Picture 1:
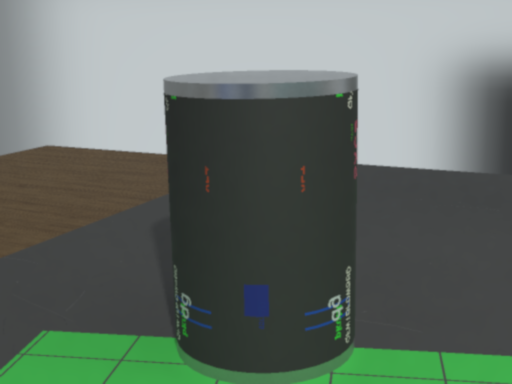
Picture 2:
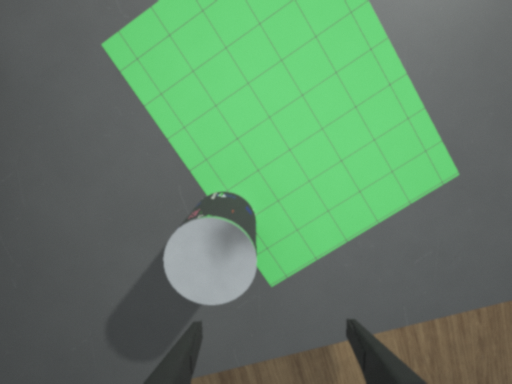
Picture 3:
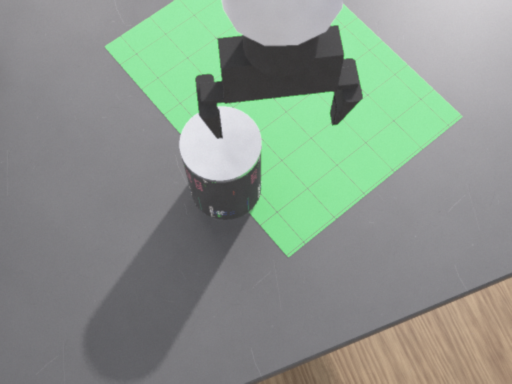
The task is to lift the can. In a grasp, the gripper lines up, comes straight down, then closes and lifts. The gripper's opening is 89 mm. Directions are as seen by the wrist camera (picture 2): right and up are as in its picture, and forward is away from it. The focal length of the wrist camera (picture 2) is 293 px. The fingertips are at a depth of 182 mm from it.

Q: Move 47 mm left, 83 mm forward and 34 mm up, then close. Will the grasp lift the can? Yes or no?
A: Yes

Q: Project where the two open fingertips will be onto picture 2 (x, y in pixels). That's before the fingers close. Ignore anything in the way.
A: (167, 248) and (265, 247)

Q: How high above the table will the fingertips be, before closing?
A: 77 mm
